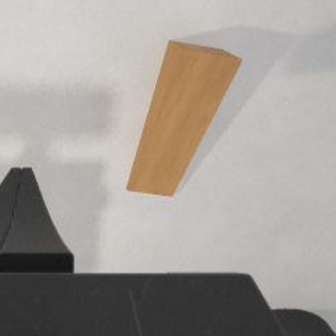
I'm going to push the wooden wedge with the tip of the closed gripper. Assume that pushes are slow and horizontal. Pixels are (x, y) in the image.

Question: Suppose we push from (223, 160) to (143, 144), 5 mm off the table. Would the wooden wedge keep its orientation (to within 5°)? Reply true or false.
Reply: false
